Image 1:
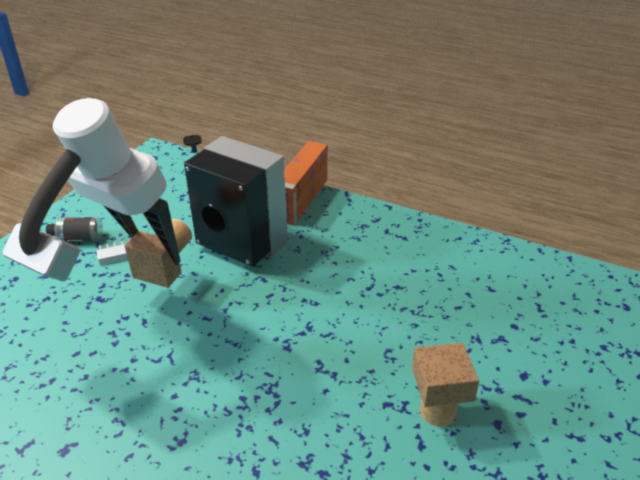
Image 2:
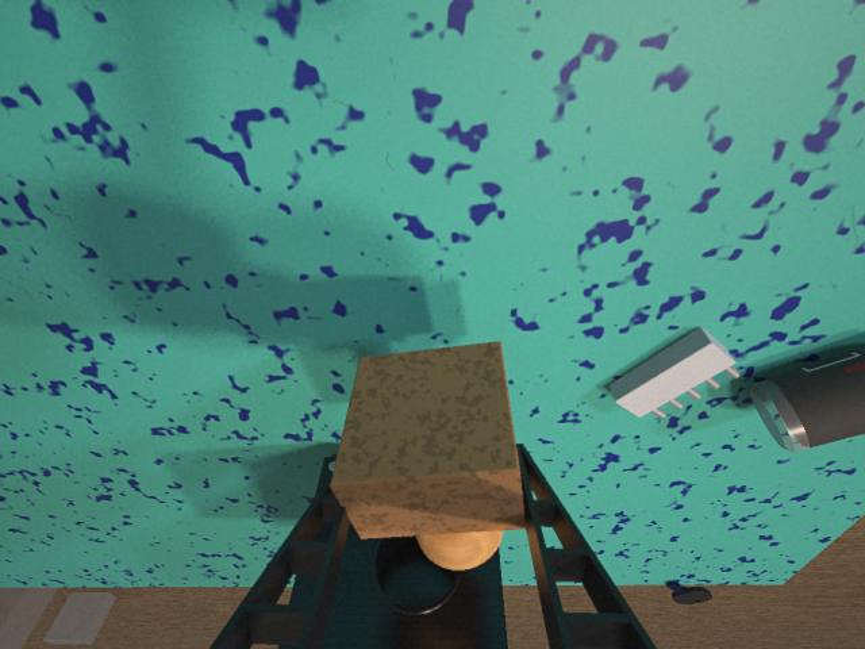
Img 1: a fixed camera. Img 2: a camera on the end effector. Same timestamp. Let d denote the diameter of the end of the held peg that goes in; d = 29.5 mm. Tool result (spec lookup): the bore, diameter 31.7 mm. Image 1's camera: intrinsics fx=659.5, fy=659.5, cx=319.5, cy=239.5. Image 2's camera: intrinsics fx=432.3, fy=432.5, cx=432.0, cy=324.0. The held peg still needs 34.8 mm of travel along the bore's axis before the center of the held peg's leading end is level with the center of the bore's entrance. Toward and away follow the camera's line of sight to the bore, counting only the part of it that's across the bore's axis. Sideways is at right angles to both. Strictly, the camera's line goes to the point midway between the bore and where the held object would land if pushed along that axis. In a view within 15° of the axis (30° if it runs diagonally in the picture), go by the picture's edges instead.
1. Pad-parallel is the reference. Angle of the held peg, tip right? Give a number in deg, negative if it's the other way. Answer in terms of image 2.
10
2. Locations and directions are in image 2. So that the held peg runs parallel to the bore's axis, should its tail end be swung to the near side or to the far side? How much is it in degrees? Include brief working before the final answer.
Tip at (459, 522)
50 mm back along its center line: (432, 428)
If it were straight, that would be at (467, 432)
The difference has a component of 4.9 px to the far side
At about 3.22 px/mm, that's 4.9 / 3.22 = 1.5 mm
Its tail end leans asin(1.5 / 50) = 2° that way, so its tip points to the near side
So: near side, 2 deg
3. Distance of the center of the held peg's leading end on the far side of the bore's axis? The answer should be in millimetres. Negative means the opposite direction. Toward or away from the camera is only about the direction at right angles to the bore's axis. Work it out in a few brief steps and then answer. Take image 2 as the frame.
Image 2: tip at (459, 522), bore at (415, 561)
Image 1: tip at (179, 231), bore at (213, 219)
Let g be the gap along the axis, d the offset away from image 2's camera, and s the offset to the right in image 2
s ≈ 15.4 mm
In image 2 it looks 9.9 mm out along the axis: 0.36 g + 0.93 d - 0.1 s = 9.9
In image 1 it looks 34.0 mm out along the axis: 0.8 g + 0.42 d + 0.42 s = 34.0
Solving: g = 35.1 mm, d = -1.3 mm
So: -1.3
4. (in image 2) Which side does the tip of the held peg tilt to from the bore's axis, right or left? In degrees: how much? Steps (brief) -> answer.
Tip at (459, 522)
50 mm back along its center line: (432, 428)
If it were straight, that would be at (467, 432)
The difference has a component of 34.4 px left
At about 3.86 px/mm, that's 34.4 / 3.86 = 8.9 mm
Its tail end leans asin(8.9 / 50) = 10° that way, so its tip points right
So: right, 10 deg
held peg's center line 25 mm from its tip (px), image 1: (166, 245)
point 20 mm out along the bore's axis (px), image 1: (200, 229)
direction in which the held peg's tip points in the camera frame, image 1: [0.37, -0.59, 0.72]
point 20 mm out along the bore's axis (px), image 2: (414, 538)
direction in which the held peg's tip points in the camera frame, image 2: [0.18, 0.77, 0.61]
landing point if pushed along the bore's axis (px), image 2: (455, 564)
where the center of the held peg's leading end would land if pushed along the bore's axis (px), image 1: (201, 214)
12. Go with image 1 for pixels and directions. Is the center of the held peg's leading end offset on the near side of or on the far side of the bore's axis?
far side
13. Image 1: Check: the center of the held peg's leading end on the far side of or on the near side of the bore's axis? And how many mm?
far side, 10.3 mm
